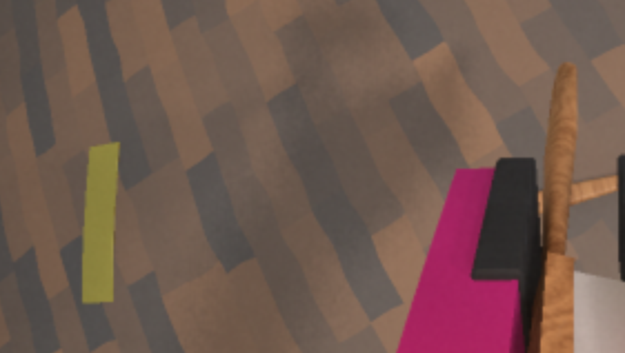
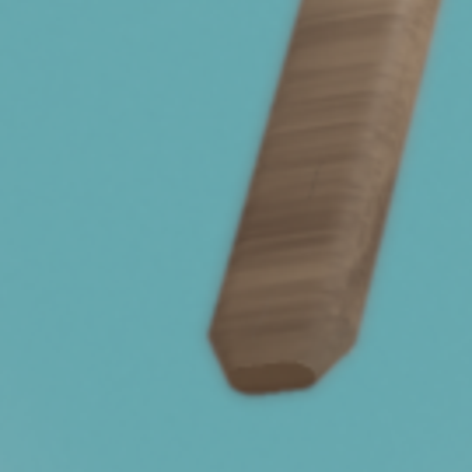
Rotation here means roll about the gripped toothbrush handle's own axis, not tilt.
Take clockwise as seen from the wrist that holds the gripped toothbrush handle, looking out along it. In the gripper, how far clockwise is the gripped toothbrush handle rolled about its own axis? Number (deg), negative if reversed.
+16

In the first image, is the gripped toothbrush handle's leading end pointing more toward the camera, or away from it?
Away
